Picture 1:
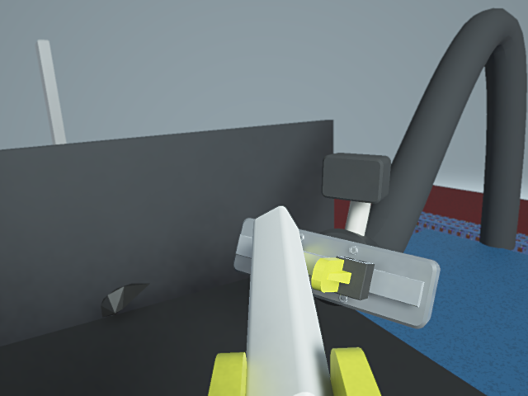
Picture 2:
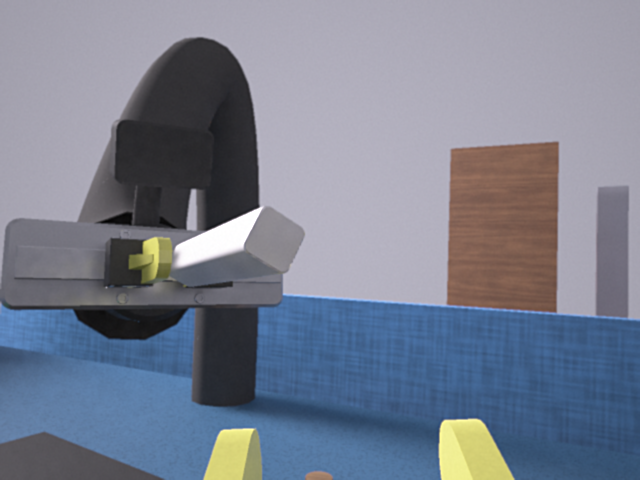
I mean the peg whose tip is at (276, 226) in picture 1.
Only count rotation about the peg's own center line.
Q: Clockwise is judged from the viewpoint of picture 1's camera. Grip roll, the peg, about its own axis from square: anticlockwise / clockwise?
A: Anticlockwise
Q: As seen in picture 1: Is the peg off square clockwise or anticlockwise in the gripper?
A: Anticlockwise
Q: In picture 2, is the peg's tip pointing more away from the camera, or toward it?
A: Toward
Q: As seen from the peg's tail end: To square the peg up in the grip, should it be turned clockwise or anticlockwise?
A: Clockwise
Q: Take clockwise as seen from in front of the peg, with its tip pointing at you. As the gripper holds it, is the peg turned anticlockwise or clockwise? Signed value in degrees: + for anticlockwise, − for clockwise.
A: -27
